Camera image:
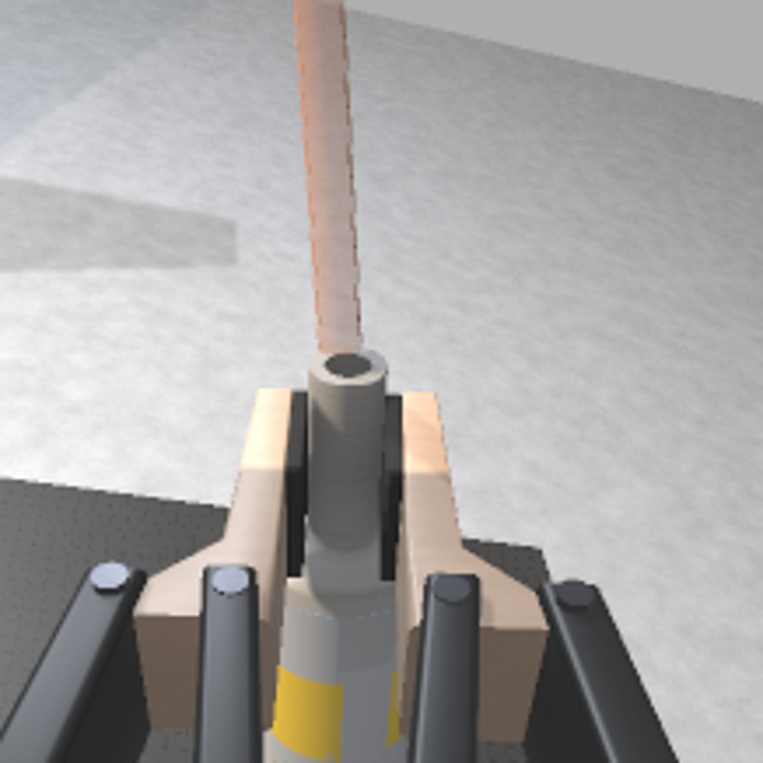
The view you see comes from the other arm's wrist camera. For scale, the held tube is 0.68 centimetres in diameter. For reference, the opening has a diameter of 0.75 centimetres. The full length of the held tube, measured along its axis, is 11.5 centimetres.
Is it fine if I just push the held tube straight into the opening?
No. Swing the held tube's back end 5° right and 6° to the near side, pivoting on its tip. Move the held tube 1 mm right and 1 mm to the near side. Then push it straight in.
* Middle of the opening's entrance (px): (348, 365)
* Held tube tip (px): (340, 346)
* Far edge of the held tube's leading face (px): (340, 338)
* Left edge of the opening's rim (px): (324, 364)
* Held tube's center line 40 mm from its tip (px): (323, 74)
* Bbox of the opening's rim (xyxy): [324, 353, 372, 377]
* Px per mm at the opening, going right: 6.4
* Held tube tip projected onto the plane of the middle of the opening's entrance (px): (339, 361)
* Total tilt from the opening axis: 8°
